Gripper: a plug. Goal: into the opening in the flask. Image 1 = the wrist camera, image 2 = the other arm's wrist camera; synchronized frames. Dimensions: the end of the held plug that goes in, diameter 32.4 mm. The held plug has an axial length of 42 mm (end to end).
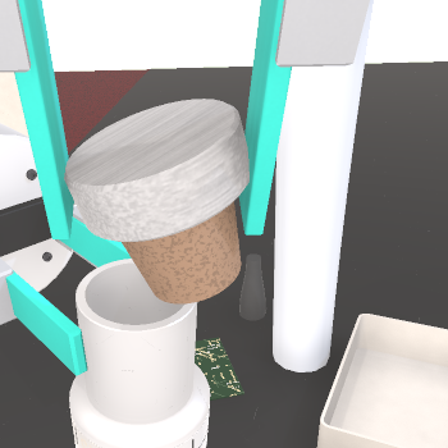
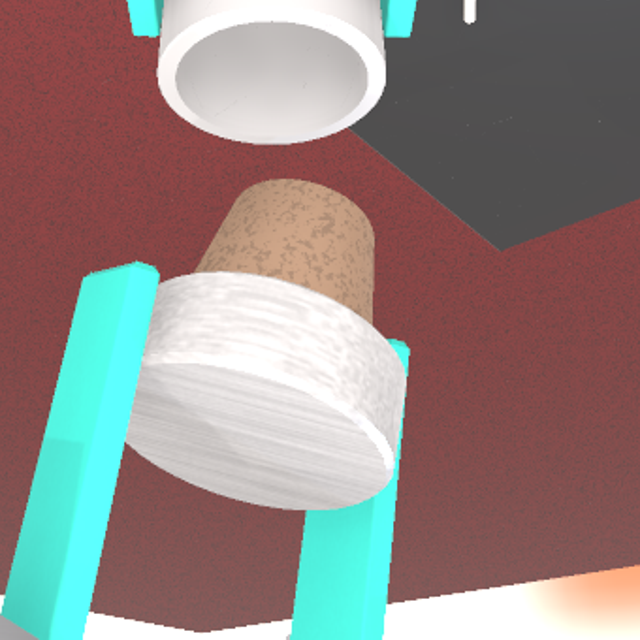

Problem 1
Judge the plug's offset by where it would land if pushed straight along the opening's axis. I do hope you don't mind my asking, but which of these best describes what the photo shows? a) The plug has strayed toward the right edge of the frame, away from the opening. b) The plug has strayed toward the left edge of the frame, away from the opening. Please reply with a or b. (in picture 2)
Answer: a

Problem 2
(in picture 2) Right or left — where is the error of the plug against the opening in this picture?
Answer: Right

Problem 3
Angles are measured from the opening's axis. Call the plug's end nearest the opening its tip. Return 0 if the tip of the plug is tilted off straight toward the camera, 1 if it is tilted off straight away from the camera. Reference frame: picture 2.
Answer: 1

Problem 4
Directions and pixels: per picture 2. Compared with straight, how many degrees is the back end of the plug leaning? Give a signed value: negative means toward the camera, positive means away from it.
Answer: -12°

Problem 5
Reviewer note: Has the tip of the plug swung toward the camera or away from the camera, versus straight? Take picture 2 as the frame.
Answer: The tip has swung 12° away from the camera.

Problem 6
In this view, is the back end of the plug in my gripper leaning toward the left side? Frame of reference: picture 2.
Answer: Yes

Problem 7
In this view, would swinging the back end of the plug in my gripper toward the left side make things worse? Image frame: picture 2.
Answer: Yes

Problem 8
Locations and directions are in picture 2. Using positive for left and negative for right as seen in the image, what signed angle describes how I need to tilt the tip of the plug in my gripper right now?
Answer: 14°

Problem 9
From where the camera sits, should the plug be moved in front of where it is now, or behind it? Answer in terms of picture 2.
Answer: in front

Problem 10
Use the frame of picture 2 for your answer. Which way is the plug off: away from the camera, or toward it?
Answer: away
